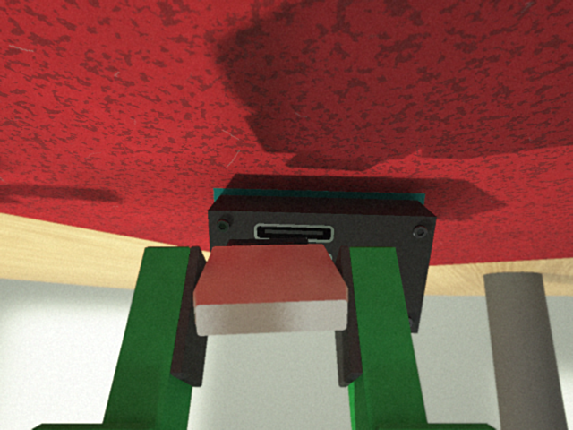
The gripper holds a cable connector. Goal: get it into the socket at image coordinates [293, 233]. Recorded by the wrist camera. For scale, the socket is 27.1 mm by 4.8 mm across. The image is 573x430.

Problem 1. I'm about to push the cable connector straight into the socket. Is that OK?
Not yet. Tilt the cable connector's rear end 5 deg left and 6 deg away from the camera, pivoting on its tip. Move the cable connector 8 mm right. Then guide it straight in.
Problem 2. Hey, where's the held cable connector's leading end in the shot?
(268, 244)
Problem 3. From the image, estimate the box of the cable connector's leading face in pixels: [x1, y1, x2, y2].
[227, 237, 307, 251]
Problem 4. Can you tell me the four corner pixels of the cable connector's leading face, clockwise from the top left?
(227, 239), (307, 237), (307, 249), (227, 251)
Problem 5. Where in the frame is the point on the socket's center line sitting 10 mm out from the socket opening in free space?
(293, 243)
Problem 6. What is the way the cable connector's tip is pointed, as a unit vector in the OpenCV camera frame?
[-0.07, -0.22, 0.97]
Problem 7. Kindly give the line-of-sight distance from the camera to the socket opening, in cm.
12.7 cm
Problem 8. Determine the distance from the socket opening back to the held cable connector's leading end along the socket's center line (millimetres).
12 mm
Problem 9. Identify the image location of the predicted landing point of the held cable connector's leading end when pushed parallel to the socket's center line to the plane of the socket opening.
(270, 230)
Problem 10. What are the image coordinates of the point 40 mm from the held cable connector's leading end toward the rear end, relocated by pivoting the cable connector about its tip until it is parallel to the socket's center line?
(252, 315)
